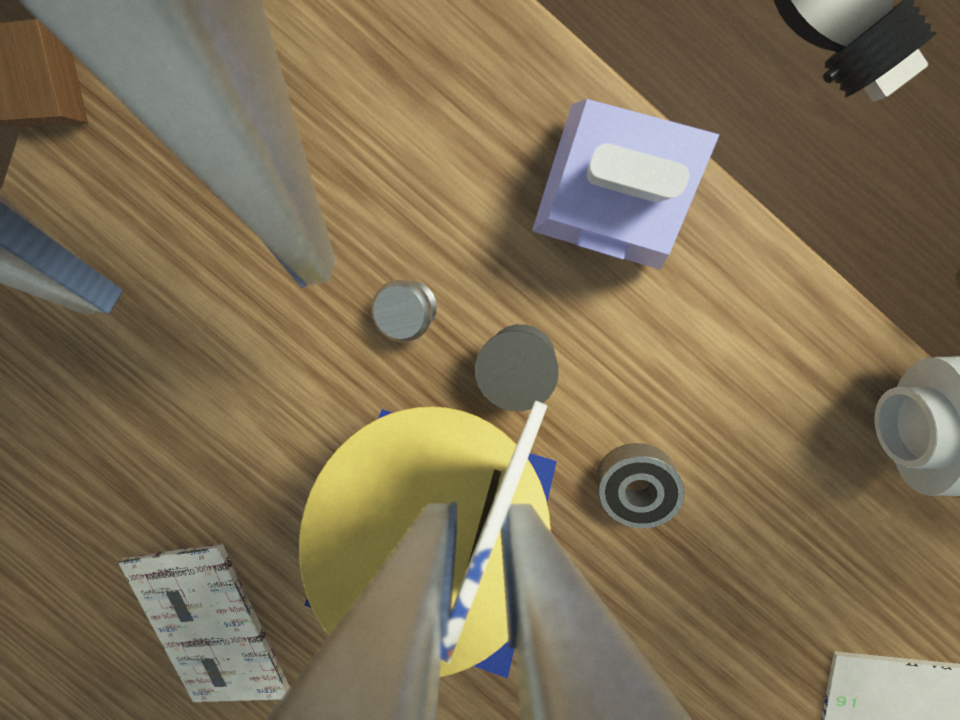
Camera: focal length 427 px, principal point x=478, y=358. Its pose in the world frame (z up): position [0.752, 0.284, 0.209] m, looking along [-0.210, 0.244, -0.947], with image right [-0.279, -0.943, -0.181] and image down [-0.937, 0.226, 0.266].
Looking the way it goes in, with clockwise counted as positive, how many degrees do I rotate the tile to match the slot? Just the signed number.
-7
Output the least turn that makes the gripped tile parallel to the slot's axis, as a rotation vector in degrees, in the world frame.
[0, 0, 0]
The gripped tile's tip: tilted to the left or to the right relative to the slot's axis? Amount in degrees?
0°
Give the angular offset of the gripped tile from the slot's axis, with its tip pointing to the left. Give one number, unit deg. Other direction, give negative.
0
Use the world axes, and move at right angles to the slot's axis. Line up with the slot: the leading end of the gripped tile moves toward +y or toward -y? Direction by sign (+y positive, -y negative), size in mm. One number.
2.8
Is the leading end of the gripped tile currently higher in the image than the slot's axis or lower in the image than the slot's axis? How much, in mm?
Higher, 2.5 mm
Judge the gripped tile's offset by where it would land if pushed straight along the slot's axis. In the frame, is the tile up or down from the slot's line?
It's up from the line in the frame.
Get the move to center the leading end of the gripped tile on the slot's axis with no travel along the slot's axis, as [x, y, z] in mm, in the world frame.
[-1.3, 2.8, 2.0]
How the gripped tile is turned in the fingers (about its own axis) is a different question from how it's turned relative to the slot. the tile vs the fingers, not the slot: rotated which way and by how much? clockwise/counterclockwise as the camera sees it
clockwise, 23°
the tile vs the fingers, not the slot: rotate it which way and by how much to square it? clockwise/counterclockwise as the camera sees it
counterclockwise, 23°
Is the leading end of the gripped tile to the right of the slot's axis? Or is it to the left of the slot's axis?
Right
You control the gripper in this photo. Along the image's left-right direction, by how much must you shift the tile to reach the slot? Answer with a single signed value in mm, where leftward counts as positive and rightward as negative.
+2.6 mm
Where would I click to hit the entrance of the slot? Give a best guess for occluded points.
x=480, y=532
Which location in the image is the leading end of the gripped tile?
x=487, y=525
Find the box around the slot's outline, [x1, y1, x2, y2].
[457, 468, 501, 604]
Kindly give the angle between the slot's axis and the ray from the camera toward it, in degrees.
0°
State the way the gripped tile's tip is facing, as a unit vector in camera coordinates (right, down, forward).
[0.00, 0.38, 0.93]
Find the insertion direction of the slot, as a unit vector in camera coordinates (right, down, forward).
[0.00, 0.38, 0.93]
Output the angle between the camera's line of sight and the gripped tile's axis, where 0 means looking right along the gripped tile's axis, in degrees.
1°
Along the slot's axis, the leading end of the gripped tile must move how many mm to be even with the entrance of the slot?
Hard to tell from nearly end-on: roughly 0 to 15 mm. A look from the side would help.
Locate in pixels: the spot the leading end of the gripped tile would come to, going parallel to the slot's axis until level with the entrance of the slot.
x=487, y=525
